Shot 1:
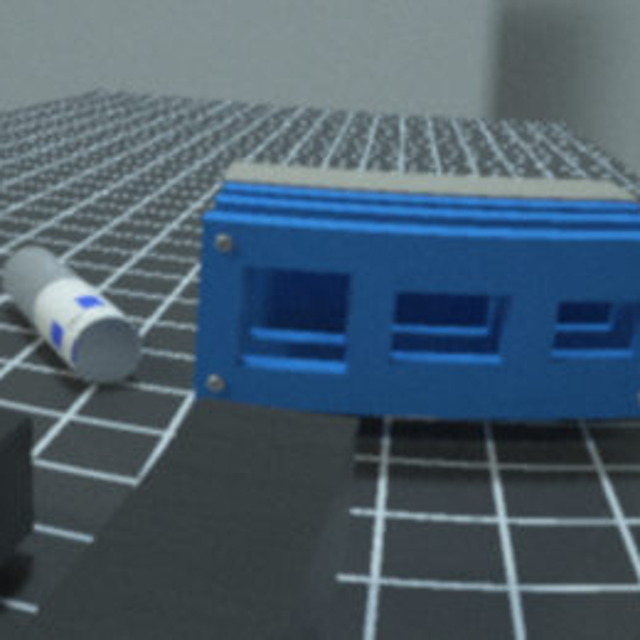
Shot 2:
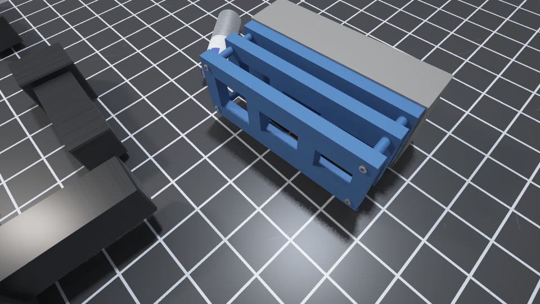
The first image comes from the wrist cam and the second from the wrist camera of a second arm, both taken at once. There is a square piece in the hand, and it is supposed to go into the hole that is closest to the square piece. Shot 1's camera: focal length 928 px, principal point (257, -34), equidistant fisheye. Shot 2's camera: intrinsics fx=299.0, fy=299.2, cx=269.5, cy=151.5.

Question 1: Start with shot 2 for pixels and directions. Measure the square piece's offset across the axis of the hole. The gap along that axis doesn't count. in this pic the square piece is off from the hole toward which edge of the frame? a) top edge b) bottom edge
b
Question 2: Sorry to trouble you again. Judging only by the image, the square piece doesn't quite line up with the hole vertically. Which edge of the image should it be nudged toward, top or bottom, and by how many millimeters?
Top, 2 mm
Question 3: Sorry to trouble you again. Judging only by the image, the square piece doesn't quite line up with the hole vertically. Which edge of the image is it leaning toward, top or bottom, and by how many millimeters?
Bottom, 2 mm
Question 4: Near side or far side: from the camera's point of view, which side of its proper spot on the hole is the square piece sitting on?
Far side
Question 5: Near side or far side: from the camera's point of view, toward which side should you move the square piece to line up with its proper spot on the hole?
Near side
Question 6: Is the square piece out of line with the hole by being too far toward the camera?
No
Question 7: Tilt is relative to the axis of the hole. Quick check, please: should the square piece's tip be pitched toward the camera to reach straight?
No
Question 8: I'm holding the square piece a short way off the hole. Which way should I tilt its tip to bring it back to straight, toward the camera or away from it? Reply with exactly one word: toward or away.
away
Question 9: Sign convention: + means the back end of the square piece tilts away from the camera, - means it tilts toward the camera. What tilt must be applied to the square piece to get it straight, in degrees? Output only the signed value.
-6.6
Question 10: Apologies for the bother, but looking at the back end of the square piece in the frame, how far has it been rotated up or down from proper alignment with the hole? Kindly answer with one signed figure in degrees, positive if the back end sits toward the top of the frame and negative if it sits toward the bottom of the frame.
+5.9°
